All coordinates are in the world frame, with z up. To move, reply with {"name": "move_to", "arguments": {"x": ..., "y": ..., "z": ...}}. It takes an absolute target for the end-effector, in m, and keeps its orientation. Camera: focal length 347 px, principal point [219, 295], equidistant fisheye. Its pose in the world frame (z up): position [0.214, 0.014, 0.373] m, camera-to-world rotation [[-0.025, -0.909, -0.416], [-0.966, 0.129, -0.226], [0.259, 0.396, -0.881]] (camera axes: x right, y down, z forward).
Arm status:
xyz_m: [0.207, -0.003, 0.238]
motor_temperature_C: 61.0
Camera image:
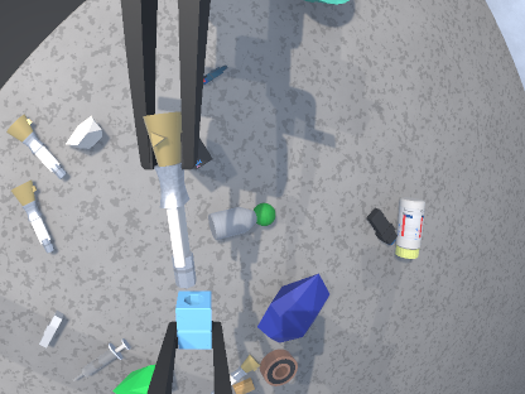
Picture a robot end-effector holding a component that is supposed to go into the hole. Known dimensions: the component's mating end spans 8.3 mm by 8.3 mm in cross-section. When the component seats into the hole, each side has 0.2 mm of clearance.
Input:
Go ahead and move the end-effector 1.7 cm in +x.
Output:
{"name": "move_to", "arguments": {"x": 0.224, "y": -0.003, "z": 0.238}}
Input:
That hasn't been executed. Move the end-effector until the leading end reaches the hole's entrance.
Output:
{"name": "move_to", "arguments": {"x": 0.197, "y": -0.007, "z": 0.234}}
